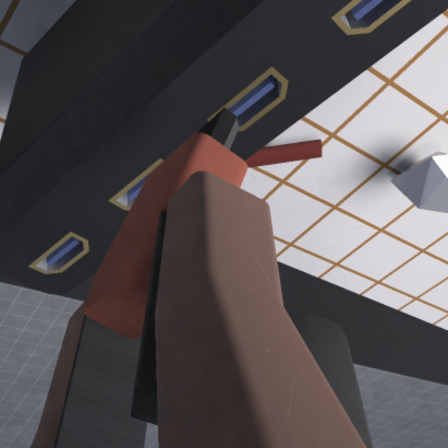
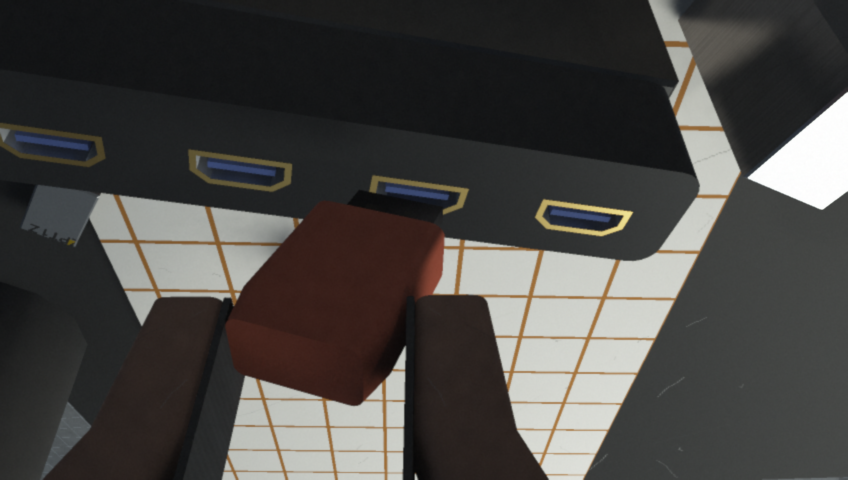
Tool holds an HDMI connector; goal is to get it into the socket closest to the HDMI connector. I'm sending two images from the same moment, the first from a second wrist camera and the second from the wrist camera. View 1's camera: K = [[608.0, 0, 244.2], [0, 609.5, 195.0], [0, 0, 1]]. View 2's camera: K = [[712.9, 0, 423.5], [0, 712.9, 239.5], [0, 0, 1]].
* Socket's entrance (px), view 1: (251, 104)
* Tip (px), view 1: (214, 132)
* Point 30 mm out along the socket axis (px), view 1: (271, 223)
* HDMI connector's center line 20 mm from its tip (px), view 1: (171, 222)
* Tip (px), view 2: (400, 209)
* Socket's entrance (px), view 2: (417, 196)
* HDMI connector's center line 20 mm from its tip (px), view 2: (350, 282)
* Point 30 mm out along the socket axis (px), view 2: (416, 342)
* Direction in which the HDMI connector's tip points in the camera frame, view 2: [0.32, -0.53, 0.79]
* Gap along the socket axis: 10 mm
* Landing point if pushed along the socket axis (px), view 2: (402, 165)
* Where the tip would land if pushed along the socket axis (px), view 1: (211, 96)
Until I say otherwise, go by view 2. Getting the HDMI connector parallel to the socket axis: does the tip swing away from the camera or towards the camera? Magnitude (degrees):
15° towards
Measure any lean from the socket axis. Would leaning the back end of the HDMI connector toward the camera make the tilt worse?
Yes
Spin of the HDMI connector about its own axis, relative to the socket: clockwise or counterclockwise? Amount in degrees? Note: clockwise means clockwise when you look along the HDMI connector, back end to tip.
12° counterclockwise
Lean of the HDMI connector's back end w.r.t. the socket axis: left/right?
Left
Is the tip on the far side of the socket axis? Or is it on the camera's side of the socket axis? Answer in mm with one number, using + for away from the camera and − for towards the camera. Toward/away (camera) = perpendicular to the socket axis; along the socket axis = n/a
-7
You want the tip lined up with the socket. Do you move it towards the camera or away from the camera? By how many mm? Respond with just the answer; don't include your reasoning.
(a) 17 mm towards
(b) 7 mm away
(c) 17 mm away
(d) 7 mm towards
b
